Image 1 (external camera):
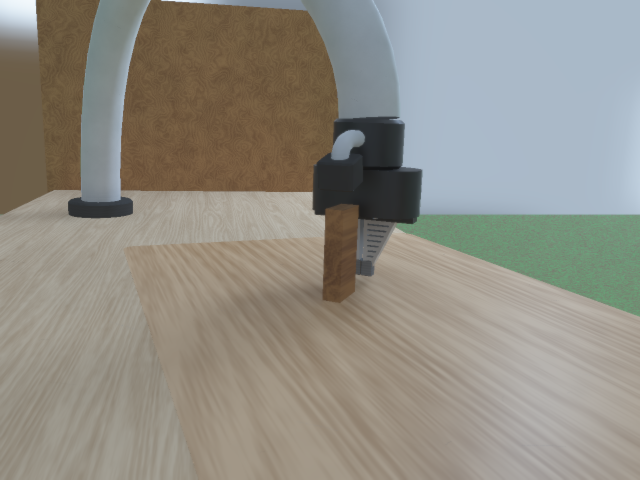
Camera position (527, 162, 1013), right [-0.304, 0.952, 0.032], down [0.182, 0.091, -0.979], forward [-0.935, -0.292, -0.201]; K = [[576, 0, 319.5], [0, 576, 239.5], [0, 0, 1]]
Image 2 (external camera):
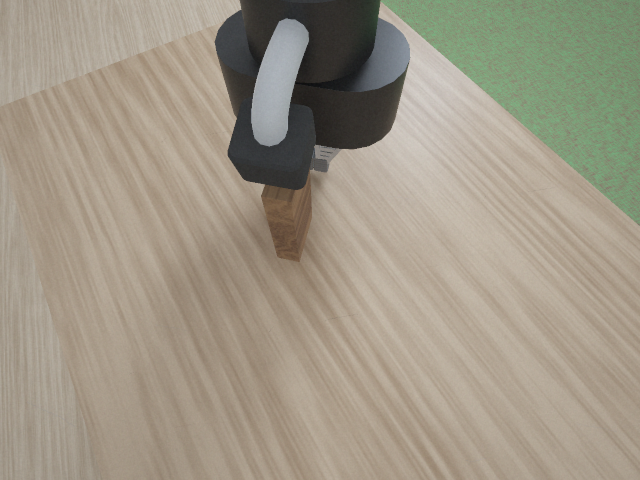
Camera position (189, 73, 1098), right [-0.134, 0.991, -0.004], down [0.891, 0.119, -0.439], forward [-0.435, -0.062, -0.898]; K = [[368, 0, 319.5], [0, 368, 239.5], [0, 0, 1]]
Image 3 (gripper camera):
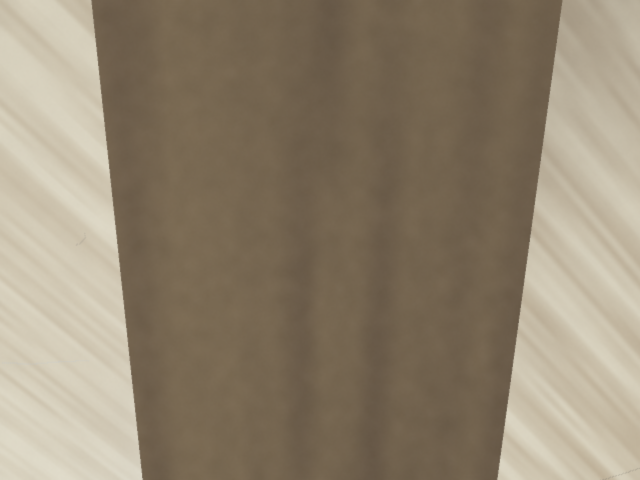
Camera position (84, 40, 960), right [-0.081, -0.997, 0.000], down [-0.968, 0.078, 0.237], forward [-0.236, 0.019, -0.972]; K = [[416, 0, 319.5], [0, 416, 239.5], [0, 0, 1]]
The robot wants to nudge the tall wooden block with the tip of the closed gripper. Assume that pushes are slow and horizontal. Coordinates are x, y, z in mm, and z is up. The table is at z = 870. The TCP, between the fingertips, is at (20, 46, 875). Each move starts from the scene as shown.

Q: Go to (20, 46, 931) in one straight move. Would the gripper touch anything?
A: No.

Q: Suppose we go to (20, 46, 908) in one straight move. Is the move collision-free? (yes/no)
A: yes

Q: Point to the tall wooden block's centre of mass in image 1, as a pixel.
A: (340, 252)
